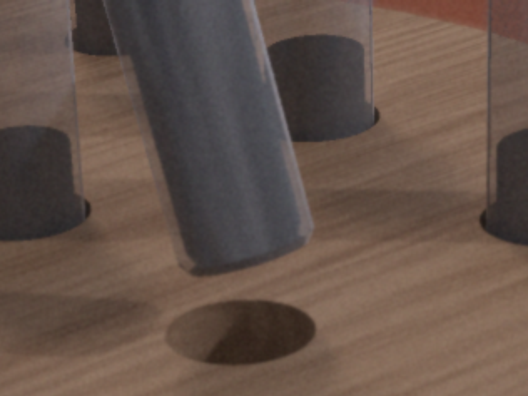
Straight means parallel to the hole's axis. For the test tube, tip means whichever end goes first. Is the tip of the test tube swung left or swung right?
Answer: It's swung right.
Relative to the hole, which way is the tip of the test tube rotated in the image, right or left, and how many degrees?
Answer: Right, 13 degrees
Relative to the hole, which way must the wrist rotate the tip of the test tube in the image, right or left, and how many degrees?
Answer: Left, 13 degrees
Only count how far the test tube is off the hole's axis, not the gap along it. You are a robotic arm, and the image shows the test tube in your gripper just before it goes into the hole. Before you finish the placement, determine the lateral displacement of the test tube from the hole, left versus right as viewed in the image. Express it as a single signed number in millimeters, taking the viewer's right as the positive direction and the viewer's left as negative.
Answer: +1 mm
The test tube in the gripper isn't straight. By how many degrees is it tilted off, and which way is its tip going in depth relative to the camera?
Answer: 13°, tip toward the camera
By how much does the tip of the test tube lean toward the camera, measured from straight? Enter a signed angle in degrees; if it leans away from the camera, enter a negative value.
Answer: 13°
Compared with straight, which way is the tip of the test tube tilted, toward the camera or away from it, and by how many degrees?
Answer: Toward the camera, 13°
